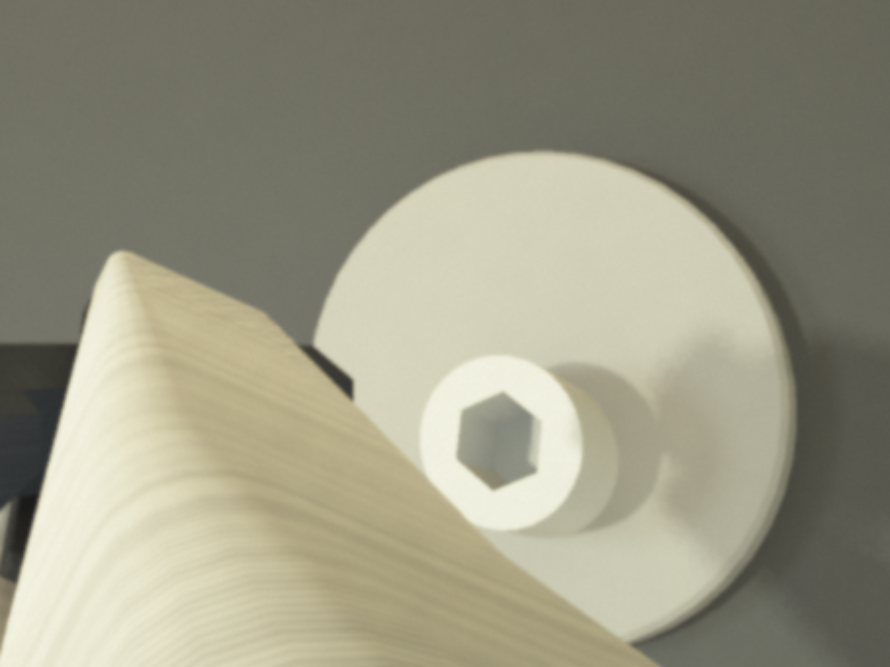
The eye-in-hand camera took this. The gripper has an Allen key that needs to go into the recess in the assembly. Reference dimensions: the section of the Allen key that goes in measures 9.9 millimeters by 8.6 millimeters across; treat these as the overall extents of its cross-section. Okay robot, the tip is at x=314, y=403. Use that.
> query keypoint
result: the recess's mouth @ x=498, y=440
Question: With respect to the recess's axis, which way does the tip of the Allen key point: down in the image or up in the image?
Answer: Up
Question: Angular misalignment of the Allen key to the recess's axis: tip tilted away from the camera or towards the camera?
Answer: Towards
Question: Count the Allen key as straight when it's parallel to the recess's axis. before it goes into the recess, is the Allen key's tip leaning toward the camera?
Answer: yes
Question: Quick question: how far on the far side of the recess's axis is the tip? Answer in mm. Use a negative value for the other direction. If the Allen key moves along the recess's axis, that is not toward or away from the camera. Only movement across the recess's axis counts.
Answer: 1.4
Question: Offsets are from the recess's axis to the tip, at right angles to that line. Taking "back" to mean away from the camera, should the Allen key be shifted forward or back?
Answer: forward
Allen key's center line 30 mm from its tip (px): x=72, y=416
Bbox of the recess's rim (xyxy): [455, 392, 541, 489]
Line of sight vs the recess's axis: 21°
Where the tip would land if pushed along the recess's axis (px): x=481, y=458
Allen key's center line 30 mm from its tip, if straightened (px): x=111, y=337
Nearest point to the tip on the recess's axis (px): x=336, y=381
